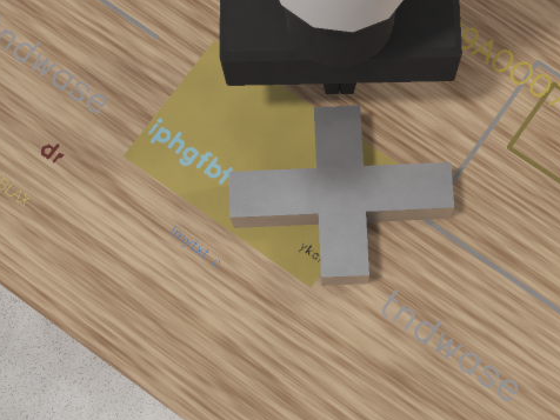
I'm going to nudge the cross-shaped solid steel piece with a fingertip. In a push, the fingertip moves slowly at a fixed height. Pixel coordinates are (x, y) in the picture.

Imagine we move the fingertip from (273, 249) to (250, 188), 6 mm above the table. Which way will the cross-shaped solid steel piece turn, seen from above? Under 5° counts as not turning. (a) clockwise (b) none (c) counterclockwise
a

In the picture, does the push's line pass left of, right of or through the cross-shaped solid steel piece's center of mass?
Left of it

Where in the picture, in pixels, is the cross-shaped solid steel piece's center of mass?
(340, 195)
